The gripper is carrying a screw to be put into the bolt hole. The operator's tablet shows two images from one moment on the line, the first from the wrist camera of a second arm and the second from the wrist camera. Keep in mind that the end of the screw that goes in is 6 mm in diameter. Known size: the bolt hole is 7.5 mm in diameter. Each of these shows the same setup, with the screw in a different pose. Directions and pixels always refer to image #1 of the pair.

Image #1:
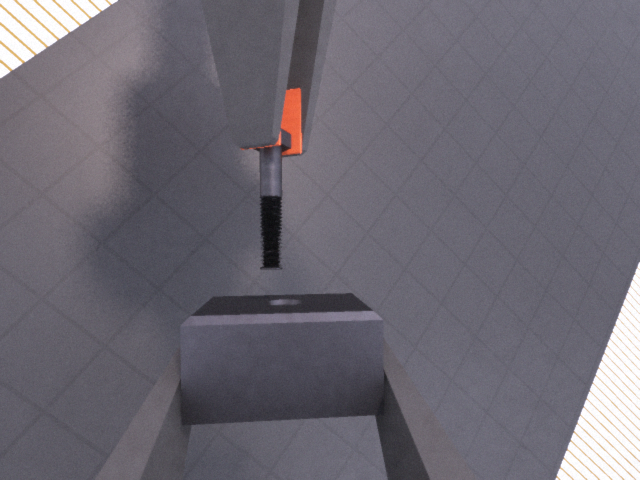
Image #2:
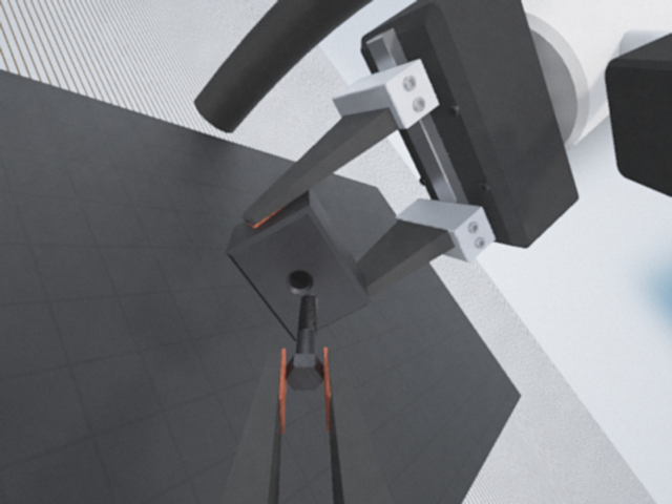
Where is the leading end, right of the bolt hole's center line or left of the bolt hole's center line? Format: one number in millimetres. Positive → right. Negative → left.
-3

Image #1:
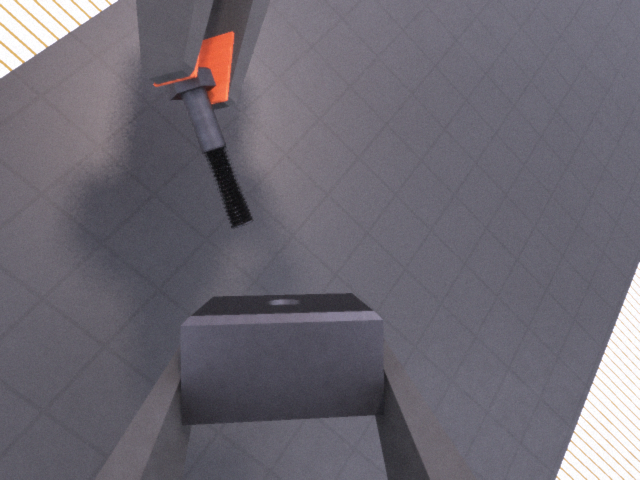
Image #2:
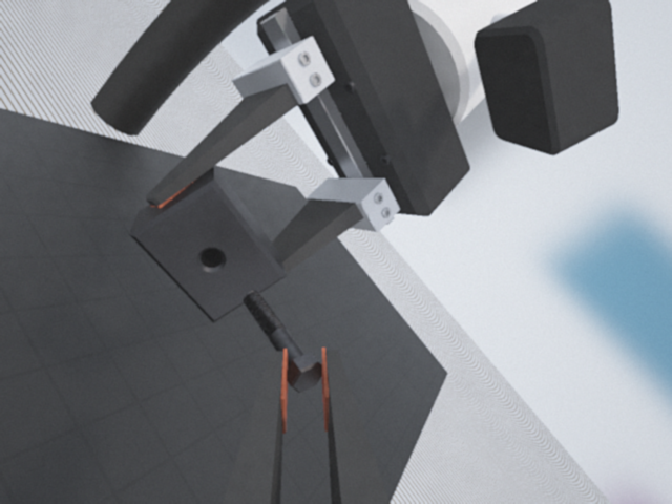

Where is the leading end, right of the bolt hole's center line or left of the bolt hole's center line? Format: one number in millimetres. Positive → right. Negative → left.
-10

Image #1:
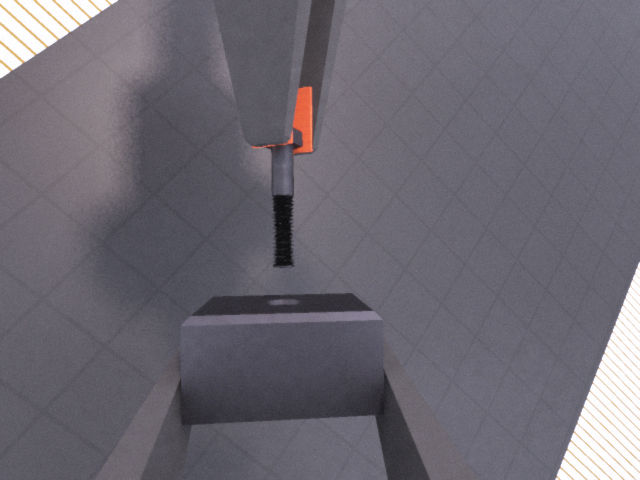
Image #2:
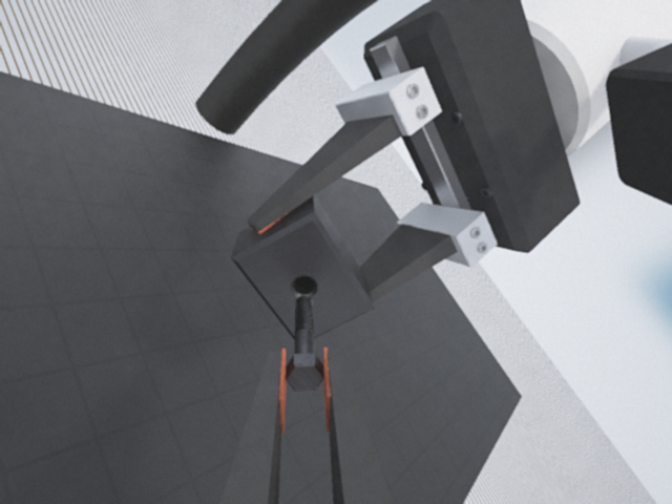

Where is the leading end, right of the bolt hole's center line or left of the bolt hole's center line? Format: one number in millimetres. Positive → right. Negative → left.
0

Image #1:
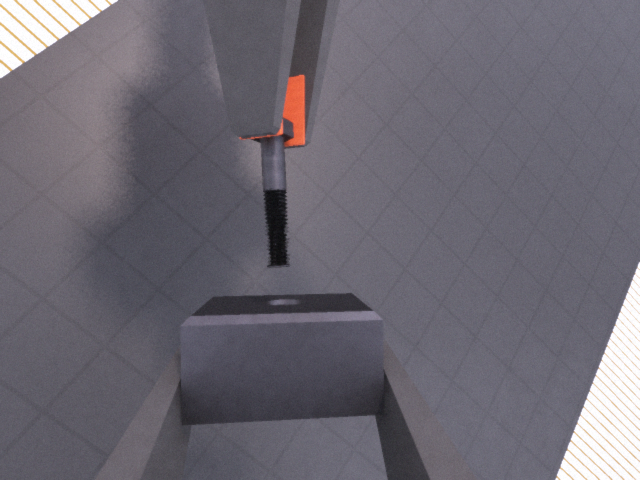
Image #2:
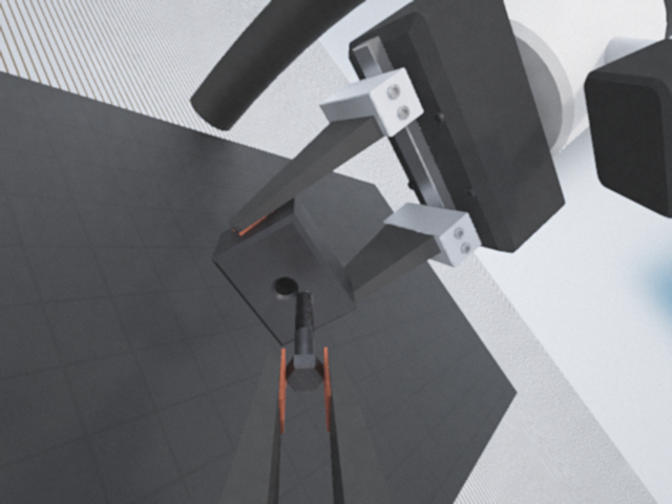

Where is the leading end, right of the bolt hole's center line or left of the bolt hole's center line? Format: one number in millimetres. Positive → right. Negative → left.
-1

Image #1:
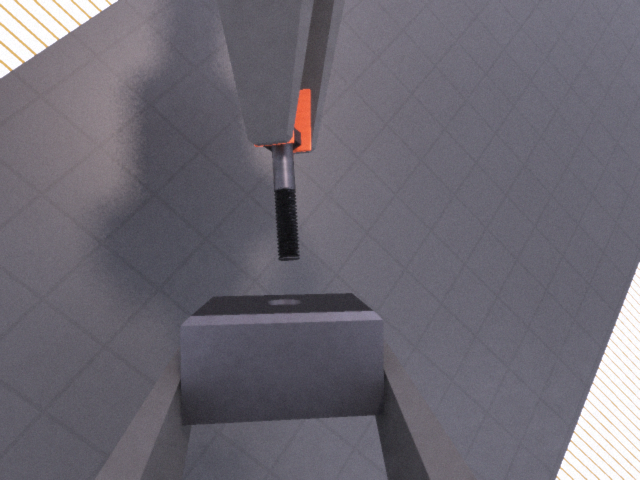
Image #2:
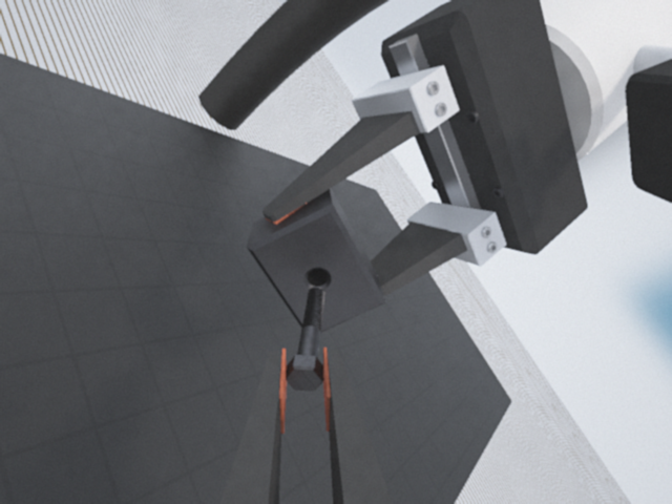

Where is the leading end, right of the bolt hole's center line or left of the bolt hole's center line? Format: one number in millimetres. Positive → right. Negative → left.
1
